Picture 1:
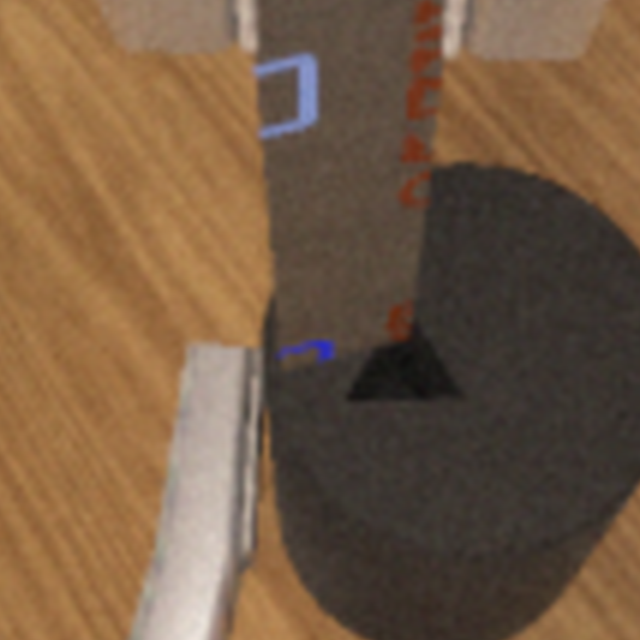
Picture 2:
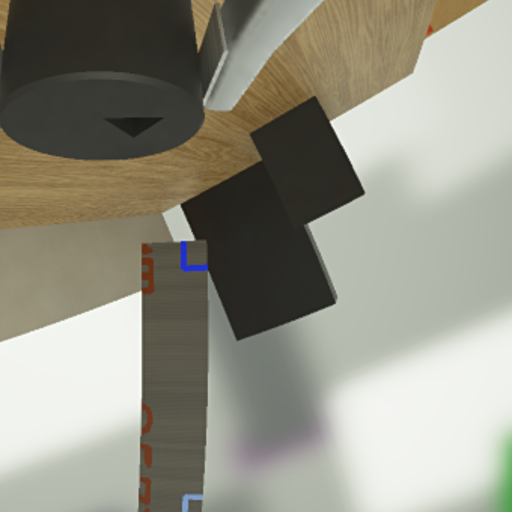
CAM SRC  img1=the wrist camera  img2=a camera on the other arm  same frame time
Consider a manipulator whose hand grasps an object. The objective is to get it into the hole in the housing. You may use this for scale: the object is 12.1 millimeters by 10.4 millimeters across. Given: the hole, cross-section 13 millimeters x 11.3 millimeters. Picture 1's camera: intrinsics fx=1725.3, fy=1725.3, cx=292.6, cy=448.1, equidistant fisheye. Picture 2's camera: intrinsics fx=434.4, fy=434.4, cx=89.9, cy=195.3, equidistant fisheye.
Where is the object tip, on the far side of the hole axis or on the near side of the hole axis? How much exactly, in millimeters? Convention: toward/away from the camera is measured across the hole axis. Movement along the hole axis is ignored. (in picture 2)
3.7 mm to the near side

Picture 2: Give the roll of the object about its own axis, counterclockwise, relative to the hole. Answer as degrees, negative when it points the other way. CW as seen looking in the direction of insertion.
+15

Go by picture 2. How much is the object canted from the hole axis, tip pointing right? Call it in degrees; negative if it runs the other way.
0

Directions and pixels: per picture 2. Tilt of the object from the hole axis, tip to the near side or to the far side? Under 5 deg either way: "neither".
neither
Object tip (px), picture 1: [334, 319]
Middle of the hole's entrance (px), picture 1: [404, 366]
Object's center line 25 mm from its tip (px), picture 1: [335, 209]
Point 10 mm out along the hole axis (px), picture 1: [409, 334]
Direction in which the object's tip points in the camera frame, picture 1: [0.02, 0.27, 0.96]
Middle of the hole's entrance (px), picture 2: [133, 124]
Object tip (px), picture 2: [176, 244]
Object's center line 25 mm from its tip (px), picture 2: [177, 376]
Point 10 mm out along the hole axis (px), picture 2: [134, 169]
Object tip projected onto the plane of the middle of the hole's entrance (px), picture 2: [170, 116]
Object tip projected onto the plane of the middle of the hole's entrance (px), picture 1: [333, 405]
